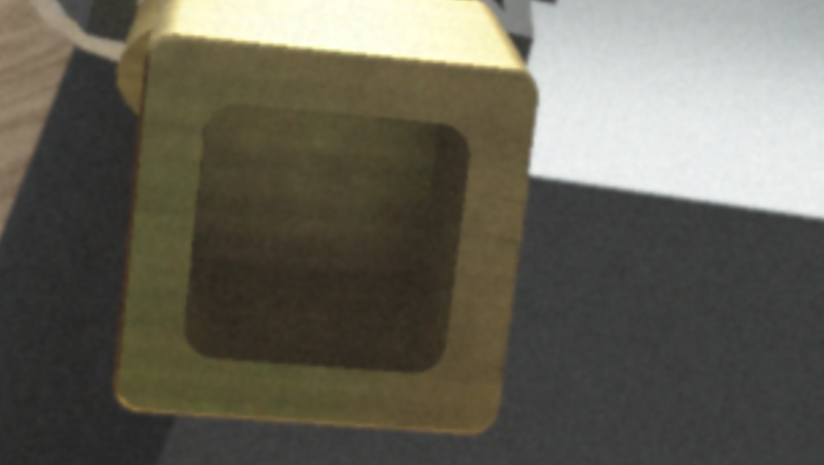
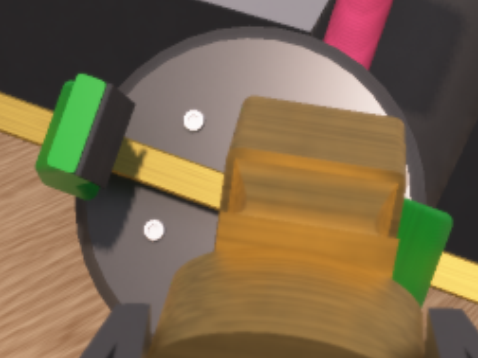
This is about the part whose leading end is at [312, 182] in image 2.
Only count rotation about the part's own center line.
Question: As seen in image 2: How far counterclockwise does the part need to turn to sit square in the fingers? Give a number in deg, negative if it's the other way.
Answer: 7.0
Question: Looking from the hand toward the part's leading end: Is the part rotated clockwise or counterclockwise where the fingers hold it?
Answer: Clockwise
